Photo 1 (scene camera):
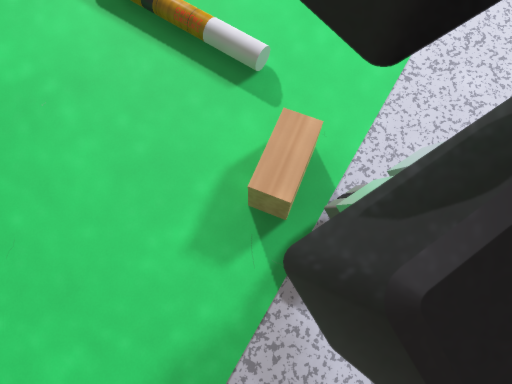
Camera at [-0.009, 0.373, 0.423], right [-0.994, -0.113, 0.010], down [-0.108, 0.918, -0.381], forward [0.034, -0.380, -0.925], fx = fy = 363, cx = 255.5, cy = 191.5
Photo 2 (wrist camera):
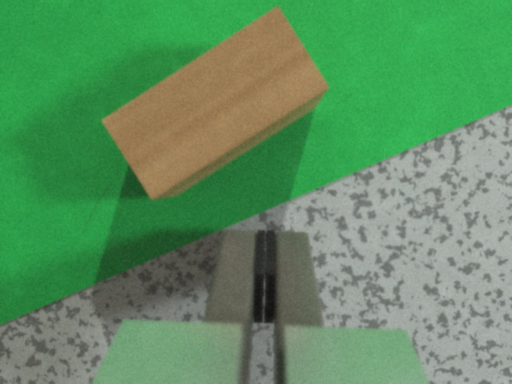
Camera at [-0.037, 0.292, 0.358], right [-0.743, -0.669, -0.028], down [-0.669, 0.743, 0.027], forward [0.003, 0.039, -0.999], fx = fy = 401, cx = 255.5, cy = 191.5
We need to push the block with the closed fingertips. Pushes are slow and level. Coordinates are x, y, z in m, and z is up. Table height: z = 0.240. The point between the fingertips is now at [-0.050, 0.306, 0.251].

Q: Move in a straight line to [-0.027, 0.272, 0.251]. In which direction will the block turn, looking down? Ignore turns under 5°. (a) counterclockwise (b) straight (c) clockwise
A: a

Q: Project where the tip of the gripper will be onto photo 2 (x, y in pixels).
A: [288, 98]

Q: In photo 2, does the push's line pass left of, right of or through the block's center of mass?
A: Right of it
